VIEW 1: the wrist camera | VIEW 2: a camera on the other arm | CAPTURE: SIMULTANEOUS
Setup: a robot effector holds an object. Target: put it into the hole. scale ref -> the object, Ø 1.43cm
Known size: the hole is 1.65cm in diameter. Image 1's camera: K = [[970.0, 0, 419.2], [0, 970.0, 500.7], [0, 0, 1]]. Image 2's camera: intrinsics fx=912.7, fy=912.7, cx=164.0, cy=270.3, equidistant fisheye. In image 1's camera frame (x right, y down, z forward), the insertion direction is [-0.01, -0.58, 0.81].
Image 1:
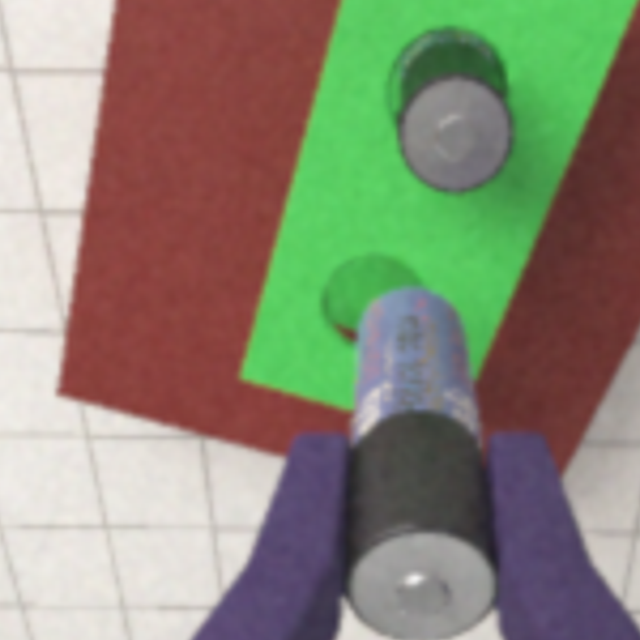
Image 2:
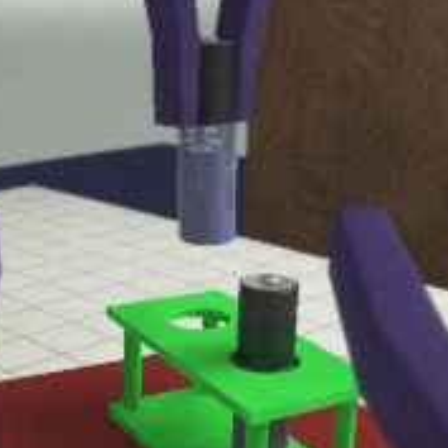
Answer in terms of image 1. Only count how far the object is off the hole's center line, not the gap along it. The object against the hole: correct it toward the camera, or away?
away
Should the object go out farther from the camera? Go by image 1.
Yes
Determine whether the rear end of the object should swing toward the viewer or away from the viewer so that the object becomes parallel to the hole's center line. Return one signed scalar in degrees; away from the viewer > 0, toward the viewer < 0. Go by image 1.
-1
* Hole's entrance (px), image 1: [377, 308]
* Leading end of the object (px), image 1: [411, 337]
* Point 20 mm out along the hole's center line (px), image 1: [373, 368]
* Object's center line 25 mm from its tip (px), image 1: [416, 439]
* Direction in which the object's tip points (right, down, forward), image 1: [-0.03, -0.59, 0.81]
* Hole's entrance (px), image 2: [198, 317]
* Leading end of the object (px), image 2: [207, 239]
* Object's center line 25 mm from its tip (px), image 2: [207, 141]
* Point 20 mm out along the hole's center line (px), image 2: [200, 246]
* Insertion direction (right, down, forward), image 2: [-0.02, 0.96, 0.29]
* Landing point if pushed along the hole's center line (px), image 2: [204, 328]
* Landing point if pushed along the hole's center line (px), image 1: [411, 266]
